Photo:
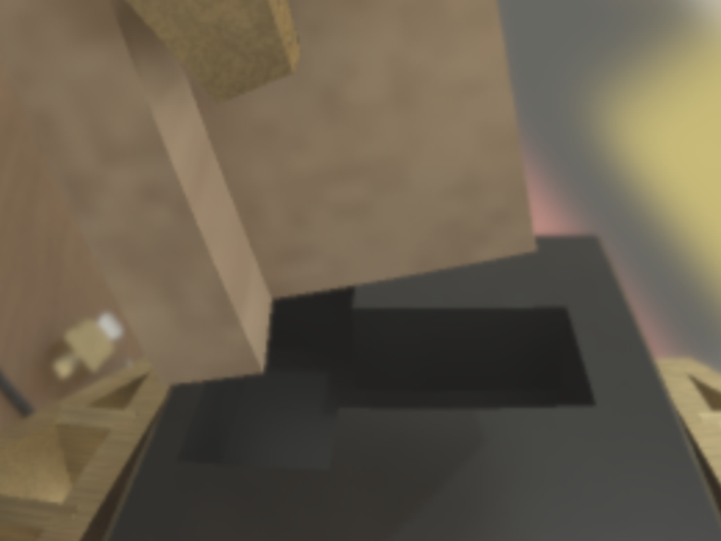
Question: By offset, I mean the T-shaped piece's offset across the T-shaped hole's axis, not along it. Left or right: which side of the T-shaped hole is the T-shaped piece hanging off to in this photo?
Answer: left

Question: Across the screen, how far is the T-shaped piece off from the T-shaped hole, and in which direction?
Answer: 4.2 mm to the left

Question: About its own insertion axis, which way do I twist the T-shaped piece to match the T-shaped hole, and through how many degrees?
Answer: Clockwise, through 2.0 degrees.

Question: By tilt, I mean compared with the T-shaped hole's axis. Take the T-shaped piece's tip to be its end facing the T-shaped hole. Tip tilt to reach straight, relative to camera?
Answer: 13.7° toward the camera.

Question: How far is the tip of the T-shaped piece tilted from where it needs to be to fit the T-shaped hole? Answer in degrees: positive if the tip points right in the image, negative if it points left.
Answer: +12.0°
